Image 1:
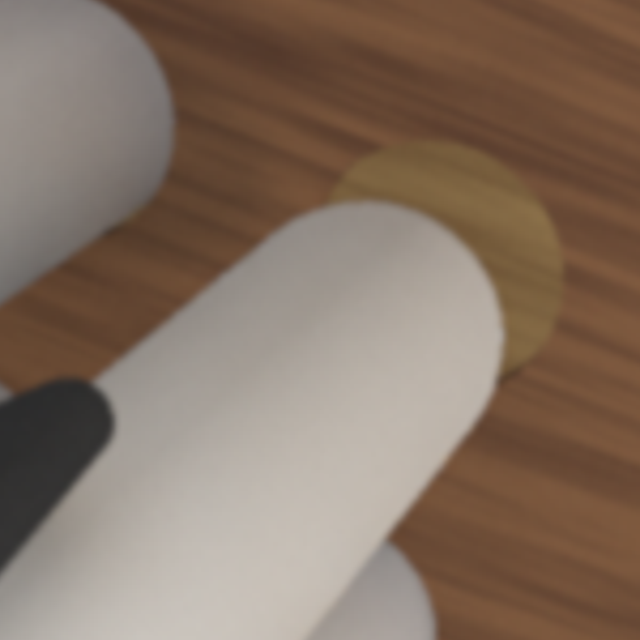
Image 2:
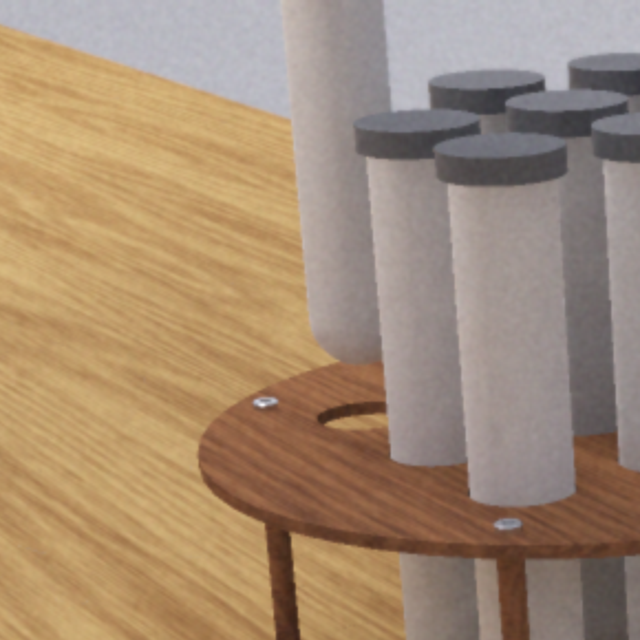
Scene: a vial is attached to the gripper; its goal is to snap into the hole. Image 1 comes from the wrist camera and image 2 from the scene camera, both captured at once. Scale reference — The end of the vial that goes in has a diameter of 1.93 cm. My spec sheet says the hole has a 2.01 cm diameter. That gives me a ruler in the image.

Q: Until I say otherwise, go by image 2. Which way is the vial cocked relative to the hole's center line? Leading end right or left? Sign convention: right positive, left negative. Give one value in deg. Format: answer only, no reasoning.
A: 0
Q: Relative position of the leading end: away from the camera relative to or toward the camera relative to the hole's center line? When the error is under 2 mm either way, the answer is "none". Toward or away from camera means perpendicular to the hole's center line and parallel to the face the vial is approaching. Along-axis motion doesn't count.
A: none
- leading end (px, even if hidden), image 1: [398, 304]
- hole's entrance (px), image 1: [434, 270]
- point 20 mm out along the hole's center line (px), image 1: [367, 338]
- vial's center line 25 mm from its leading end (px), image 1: [305, 400]
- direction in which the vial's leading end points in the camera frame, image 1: [0.11, -0.33, 0.94]
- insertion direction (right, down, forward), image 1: [0.11, -0.33, 0.94]
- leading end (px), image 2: [362, 362]
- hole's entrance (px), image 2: [367, 415]
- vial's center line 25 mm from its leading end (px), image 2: [352, 239]
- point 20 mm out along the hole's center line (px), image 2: [358, 318]
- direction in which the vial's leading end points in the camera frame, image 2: [0.02, 0.94, 0.35]
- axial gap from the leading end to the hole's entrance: 0.0109 m
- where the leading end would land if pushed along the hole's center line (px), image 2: [366, 415]
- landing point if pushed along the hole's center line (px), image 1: [434, 268]
